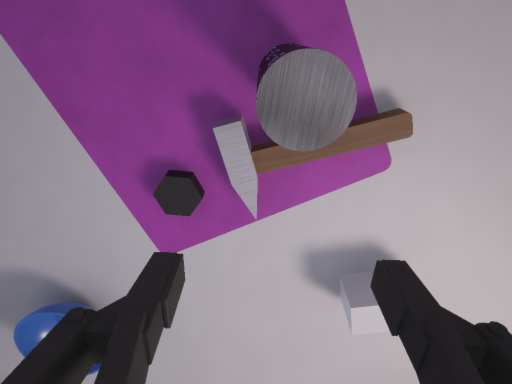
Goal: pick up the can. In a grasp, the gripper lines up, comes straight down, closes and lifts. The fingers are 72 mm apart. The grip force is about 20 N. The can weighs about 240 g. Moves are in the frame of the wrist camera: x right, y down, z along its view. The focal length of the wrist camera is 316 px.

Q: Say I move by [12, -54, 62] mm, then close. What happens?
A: It slips out as the fingers close.

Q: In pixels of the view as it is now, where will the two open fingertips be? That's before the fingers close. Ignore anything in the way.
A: [228, 148] and [353, 152]

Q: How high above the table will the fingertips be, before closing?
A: 129 mm

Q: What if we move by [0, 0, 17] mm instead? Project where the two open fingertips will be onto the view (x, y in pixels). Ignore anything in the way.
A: [193, 257] and [358, 263]

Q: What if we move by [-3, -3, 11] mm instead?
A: [183, 253] and [355, 259]
